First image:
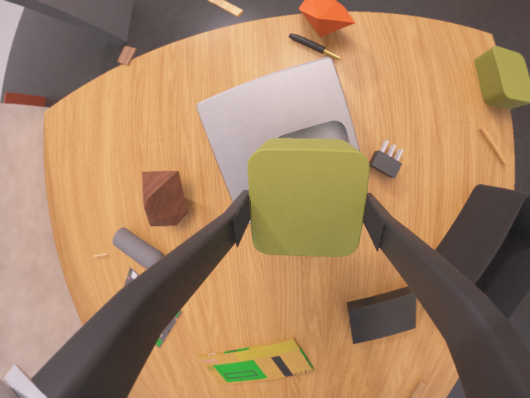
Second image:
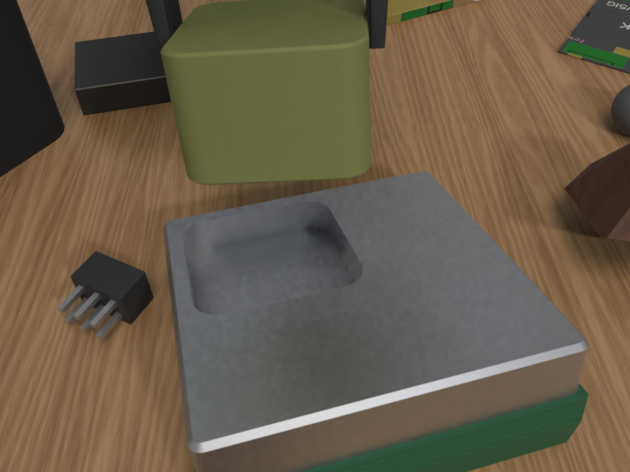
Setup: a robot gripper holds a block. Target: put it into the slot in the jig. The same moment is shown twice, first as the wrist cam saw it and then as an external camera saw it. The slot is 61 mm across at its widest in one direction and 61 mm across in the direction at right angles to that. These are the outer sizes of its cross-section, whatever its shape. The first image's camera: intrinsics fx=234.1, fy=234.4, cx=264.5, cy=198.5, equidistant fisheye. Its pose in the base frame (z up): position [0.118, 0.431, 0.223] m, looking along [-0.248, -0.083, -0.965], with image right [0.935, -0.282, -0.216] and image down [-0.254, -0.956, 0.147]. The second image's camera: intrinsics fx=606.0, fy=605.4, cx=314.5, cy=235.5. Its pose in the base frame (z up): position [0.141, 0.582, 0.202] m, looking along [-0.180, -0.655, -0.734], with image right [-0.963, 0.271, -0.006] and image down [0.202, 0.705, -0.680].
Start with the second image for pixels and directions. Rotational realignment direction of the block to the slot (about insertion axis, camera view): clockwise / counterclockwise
counterclockwise

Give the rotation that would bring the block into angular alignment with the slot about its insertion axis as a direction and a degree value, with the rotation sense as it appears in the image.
anticlockwise 17 deg
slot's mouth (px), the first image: (317, 163)
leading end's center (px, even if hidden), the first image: (306, 183)
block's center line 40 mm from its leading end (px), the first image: (307, 208)
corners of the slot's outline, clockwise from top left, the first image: (270, 138), (343, 117), (360, 187), (292, 206)
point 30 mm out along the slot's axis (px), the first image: (320, 173)
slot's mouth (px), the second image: (267, 251)
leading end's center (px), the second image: (283, 141)
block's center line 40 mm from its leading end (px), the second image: (270, 22)
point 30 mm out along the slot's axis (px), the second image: (257, 181)
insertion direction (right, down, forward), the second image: [0.07, 0.83, 0.56]
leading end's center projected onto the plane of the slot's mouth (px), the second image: (294, 245)
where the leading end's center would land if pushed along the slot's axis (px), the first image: (305, 167)

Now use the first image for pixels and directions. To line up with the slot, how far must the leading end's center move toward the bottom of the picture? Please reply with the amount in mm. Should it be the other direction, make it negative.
-4

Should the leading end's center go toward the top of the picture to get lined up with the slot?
yes
